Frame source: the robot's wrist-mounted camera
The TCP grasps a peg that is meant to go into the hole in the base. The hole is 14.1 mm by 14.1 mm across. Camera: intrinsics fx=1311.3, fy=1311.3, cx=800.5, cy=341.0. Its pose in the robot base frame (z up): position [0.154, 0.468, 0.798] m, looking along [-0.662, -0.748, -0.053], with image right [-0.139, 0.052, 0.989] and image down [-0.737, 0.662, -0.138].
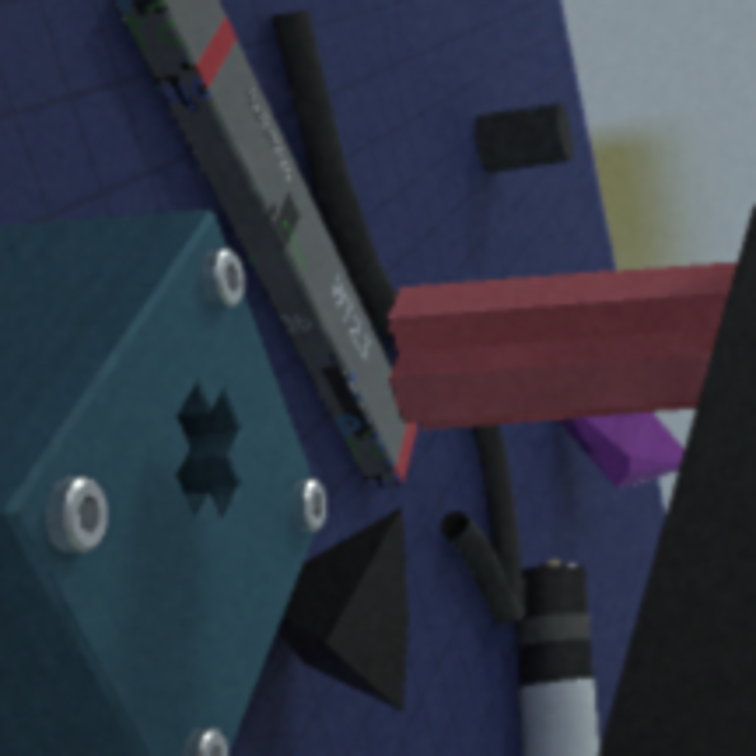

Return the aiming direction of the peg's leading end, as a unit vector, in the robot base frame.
[0.08, -0.01, -1.00]
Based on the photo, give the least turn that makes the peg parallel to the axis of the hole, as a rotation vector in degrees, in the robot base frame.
[0, 0, 0]
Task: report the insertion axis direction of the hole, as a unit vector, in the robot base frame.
[0.08, -0.01, -1.00]
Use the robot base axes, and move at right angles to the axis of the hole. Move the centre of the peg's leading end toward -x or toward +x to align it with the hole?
-x
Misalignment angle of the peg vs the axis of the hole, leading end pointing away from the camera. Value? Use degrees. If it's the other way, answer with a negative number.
0
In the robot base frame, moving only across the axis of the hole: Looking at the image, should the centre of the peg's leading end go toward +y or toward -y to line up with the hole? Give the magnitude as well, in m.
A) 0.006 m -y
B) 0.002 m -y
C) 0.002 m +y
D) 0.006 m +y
C
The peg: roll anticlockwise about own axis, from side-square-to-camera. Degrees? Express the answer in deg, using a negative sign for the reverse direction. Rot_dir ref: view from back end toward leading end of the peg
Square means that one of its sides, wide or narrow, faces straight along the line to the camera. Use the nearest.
34
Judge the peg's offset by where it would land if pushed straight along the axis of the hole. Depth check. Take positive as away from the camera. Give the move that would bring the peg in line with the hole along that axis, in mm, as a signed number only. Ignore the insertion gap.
+5
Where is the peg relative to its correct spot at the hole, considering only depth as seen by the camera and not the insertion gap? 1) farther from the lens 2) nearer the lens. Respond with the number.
2
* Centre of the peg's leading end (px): (408, 359)
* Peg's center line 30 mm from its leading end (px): (706, 336)
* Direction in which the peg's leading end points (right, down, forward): [-1.00, 0.08, 0.01]
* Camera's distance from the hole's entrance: 15.0 cm
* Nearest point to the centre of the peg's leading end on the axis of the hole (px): (428, 435)
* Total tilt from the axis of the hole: 0°
